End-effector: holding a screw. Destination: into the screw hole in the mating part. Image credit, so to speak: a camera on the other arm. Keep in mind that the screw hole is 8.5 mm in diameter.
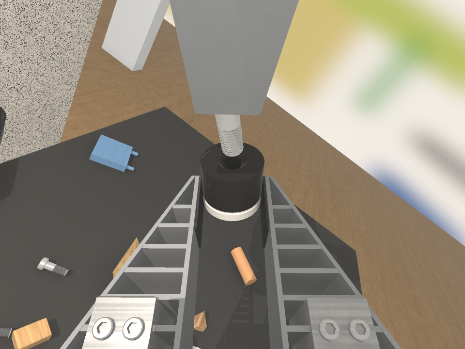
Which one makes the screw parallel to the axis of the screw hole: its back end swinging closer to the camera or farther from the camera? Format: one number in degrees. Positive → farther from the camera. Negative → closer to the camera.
+13.5
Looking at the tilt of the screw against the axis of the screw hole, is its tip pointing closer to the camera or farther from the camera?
farther
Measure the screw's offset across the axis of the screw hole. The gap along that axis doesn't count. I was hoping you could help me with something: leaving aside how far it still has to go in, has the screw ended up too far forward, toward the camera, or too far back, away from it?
forward
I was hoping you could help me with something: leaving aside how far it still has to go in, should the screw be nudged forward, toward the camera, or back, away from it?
back
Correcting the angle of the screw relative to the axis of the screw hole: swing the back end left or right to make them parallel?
right
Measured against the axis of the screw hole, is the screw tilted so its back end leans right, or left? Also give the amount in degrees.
left, 6.1 degrees
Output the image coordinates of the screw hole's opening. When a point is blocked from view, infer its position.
(232, 159)
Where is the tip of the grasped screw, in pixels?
(232, 148)
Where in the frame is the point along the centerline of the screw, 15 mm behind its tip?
(228, 118)
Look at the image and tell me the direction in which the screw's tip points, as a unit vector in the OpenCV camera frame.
[0.10, 0.57, 0.82]
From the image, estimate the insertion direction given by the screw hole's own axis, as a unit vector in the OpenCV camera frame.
[0.00, 0.75, 0.66]
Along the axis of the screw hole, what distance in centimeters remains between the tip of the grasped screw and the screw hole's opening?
0.9 cm
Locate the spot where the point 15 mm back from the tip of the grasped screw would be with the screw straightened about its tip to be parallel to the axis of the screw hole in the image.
(233, 111)
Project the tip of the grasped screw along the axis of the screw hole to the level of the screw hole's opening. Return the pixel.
(232, 167)
